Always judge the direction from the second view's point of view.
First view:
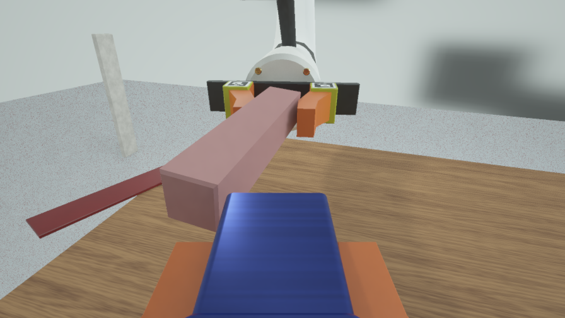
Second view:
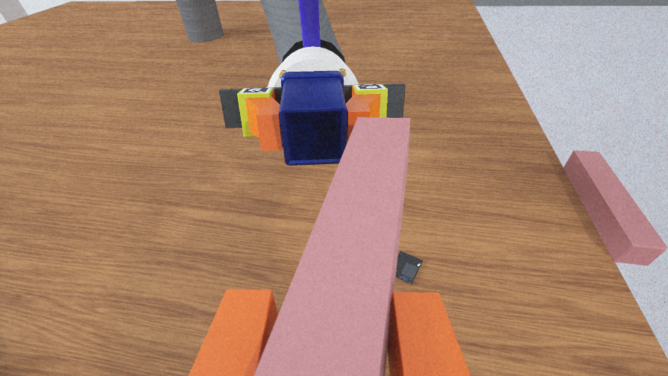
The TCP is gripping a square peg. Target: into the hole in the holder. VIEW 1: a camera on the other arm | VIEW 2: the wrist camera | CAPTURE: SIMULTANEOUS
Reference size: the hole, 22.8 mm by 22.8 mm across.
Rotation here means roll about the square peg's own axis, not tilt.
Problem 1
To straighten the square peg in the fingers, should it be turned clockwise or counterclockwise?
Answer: clockwise
